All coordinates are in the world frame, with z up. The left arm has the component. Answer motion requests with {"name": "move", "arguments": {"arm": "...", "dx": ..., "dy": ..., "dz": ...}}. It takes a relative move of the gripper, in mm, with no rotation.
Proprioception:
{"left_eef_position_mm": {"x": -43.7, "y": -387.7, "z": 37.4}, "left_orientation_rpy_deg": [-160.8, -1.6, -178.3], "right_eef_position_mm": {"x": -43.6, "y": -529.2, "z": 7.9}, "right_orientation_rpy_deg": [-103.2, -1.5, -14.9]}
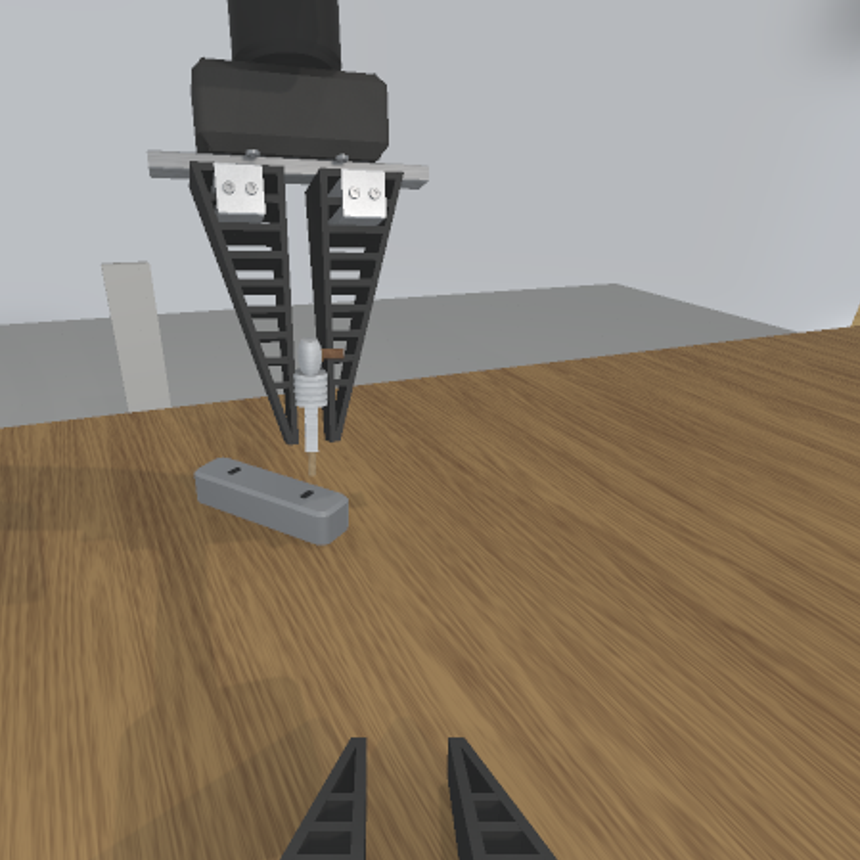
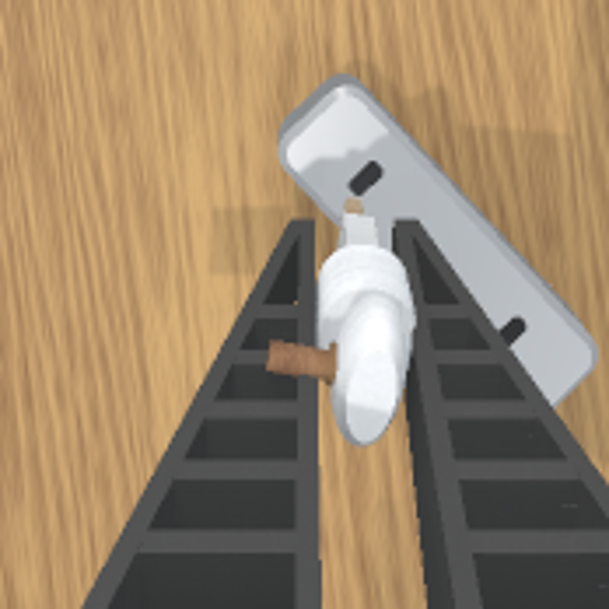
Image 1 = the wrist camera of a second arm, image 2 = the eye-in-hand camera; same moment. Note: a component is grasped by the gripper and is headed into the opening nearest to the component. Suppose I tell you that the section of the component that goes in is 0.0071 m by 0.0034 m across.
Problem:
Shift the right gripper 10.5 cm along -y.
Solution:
{"name": "move", "arguments": {"arm": "right", "dx": 0.0, "dy": -105.0, "dz": 0.0}}
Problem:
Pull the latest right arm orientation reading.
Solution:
[-103.2, -1.5, -14.9]
